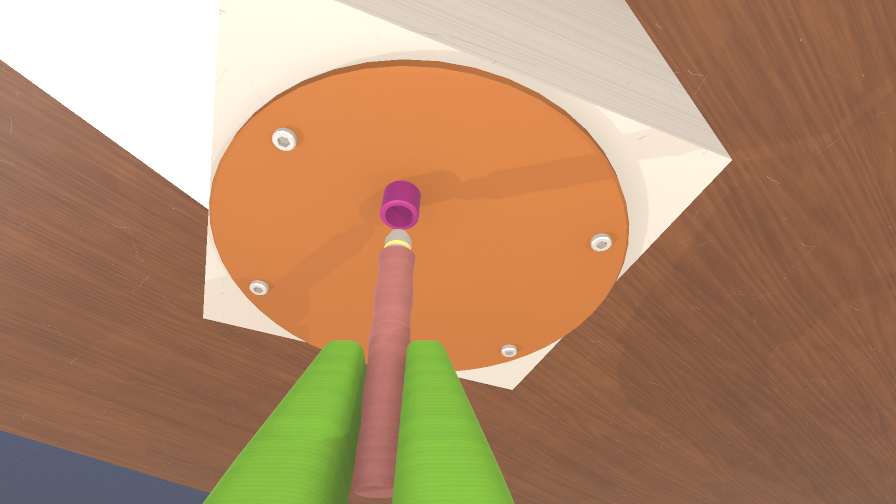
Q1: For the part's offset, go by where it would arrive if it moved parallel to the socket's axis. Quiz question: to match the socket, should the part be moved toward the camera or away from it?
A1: Toward it
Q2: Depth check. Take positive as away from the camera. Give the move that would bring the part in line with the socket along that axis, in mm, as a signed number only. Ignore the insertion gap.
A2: -3.1
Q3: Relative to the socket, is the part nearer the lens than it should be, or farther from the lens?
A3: Farther
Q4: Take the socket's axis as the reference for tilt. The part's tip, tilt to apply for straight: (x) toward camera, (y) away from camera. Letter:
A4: y
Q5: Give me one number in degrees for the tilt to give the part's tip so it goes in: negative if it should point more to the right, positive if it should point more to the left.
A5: -3°
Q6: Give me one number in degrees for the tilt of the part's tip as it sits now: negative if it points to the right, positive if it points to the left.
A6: +3°
